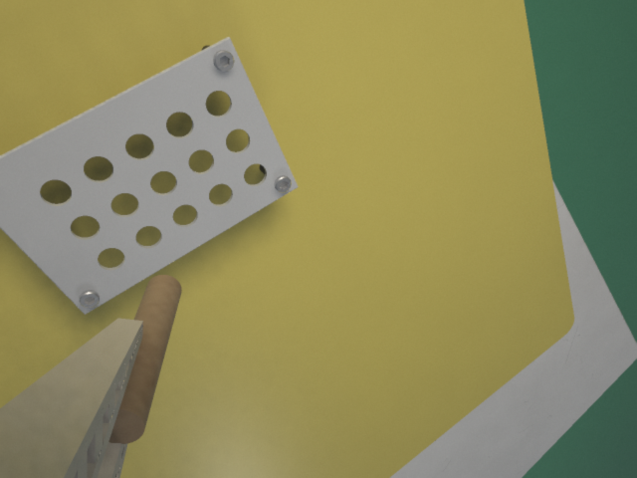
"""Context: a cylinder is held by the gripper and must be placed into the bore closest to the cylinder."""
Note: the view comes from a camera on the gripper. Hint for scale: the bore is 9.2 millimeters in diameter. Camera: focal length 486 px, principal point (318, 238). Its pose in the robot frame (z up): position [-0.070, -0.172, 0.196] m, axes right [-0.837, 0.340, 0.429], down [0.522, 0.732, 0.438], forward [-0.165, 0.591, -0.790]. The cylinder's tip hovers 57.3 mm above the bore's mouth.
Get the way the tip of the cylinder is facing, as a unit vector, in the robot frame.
[-0.30, 0.15, -0.94]
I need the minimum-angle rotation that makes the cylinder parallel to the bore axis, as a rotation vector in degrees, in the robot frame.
[-9, -18, 0]
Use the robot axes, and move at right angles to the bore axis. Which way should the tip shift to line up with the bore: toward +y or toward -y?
-y
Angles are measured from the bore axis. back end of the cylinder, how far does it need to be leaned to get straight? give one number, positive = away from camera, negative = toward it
+3°
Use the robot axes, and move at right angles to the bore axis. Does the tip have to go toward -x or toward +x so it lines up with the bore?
+x
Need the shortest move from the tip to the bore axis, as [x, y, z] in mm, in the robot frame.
[3.0, -1.8, 0.0]
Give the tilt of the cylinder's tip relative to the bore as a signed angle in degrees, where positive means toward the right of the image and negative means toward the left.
+19°
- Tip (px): (164, 289)
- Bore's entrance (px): (125, 205)
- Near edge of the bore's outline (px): (121, 193)
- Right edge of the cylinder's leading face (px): (181, 286)
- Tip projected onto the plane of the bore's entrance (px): (135, 204)
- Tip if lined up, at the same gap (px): (150, 290)
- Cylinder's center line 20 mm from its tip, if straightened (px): (180, 334)
